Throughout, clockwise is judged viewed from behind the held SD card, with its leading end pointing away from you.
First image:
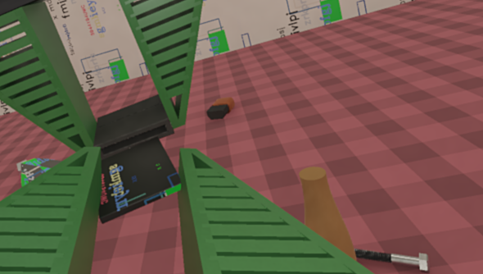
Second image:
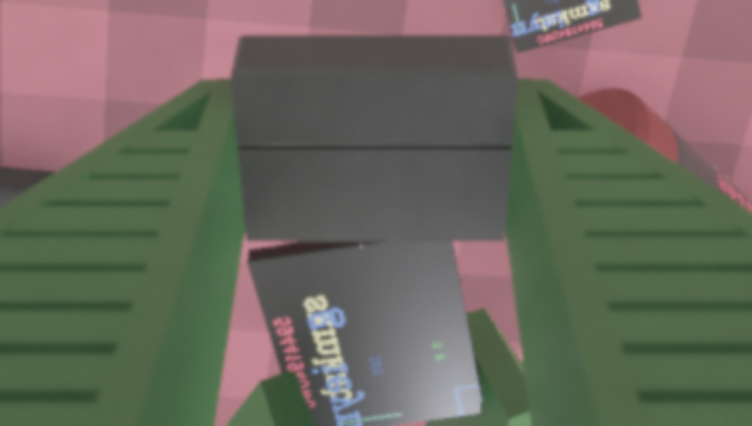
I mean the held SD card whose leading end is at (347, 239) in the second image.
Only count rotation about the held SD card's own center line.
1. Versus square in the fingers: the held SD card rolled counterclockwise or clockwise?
Counterclockwise
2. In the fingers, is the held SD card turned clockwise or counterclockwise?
Counterclockwise
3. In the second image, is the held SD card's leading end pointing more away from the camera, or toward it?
Toward
